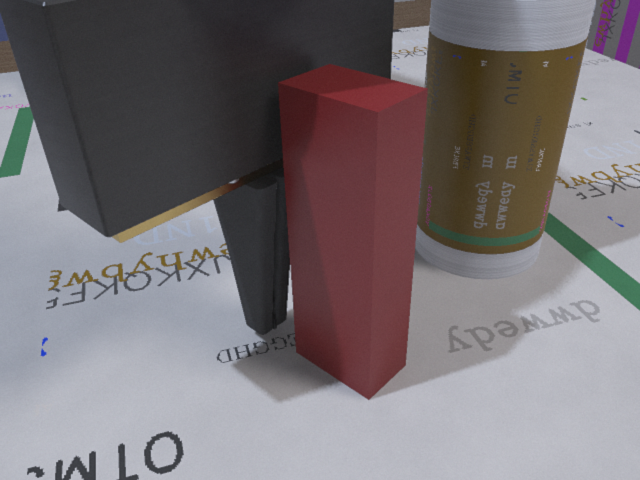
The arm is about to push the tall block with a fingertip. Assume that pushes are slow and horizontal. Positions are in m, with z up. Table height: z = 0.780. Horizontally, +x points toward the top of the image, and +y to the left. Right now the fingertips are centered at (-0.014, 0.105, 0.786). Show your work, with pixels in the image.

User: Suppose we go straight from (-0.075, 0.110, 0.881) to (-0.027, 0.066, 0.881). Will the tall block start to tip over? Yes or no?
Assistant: Center of mass: (350, 243)
Path: (197, 205) to (359, 127)
The push is 0.101 m up, and the edge of the base is 0.012 m past the center of mass.
Tipping takes table friction over about 0.1, and most tables have more.
Answer: Yes
